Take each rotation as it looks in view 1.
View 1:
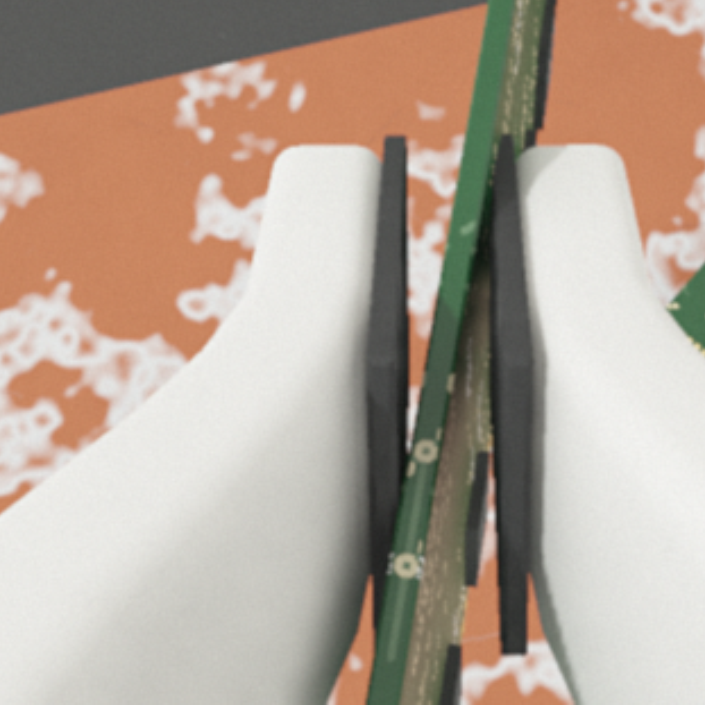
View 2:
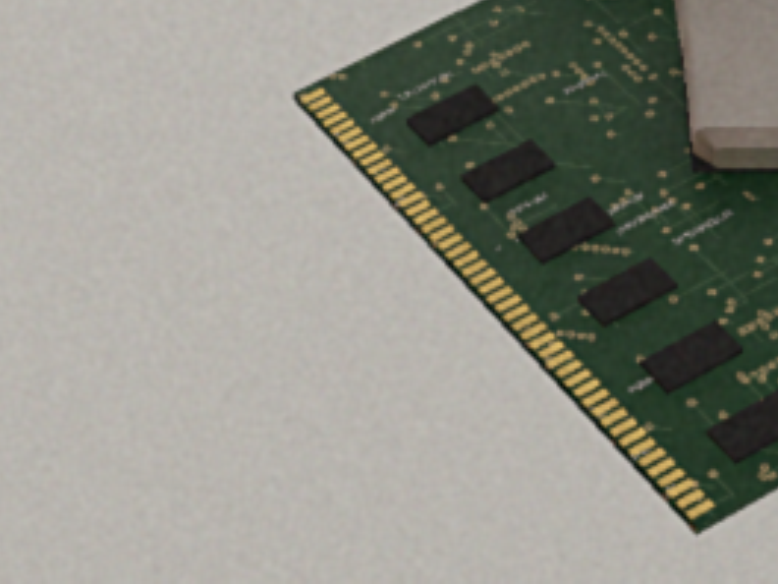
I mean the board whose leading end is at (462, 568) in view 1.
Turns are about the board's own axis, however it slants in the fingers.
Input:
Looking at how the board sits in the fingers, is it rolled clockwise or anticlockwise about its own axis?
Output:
clockwise
